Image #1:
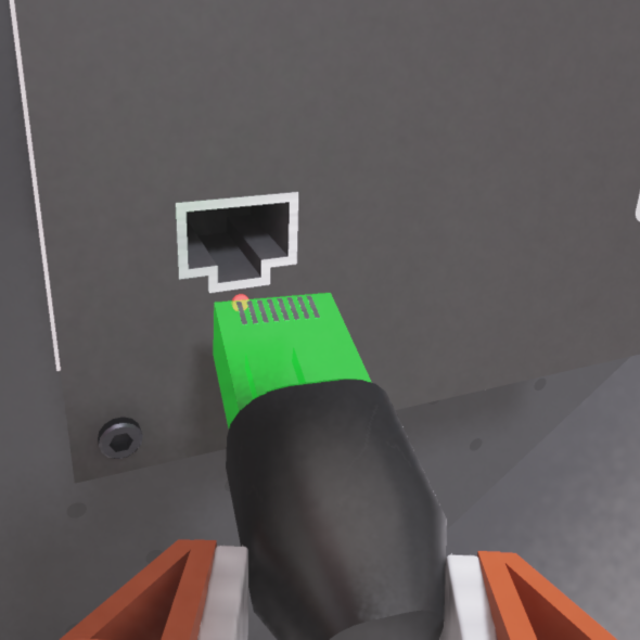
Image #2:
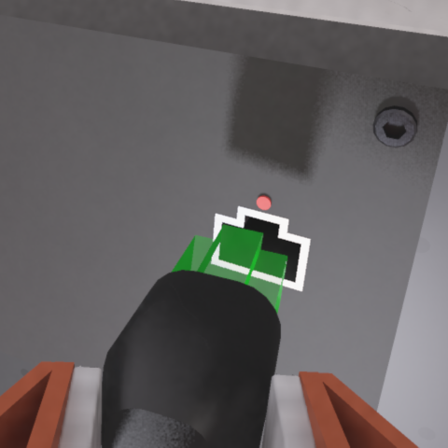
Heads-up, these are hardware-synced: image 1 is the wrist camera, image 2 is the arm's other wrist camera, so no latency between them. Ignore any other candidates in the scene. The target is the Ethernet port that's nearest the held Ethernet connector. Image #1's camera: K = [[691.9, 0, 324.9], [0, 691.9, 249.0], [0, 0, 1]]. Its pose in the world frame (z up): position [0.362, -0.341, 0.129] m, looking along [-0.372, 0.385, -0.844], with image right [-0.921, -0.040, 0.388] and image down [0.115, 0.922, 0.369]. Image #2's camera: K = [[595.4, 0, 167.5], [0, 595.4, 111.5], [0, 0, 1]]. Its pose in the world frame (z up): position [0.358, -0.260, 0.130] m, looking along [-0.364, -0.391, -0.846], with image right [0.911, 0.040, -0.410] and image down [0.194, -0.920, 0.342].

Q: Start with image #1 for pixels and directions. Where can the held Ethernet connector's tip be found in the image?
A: (271, 322)
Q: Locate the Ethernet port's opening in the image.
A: (239, 235)
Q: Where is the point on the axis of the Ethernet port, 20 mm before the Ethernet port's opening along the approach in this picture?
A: (304, 315)
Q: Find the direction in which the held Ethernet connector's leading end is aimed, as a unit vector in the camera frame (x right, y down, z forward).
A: [-0.27, -0.55, 0.79]
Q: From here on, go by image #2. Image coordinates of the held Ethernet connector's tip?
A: (237, 268)
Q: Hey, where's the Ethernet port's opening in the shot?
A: (258, 251)
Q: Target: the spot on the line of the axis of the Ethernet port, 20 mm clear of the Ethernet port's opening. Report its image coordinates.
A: (210, 344)
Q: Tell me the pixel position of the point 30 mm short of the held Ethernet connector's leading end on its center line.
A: (167, 434)
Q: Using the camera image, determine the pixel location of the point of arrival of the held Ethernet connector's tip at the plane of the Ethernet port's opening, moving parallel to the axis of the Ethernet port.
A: (262, 222)
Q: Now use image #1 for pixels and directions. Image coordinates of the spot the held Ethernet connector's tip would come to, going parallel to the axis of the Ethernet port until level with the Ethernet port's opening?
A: (238, 276)
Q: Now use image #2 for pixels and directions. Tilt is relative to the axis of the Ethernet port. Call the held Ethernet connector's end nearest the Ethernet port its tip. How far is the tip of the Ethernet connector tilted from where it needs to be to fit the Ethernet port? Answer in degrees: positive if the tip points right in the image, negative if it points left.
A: -3.0°
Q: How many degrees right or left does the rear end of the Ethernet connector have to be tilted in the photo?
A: 3.0° left.
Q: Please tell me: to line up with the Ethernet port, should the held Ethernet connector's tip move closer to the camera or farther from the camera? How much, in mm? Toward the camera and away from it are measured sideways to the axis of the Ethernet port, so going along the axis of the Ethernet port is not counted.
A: Farther, 4.8 mm
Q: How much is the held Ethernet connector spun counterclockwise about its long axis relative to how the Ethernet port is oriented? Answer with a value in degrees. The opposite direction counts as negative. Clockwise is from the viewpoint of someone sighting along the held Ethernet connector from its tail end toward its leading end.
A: 0.0
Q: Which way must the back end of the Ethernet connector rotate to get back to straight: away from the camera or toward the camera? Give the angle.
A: Away from the camera, 12.2°
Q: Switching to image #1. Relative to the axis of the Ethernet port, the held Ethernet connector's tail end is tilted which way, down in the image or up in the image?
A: Down
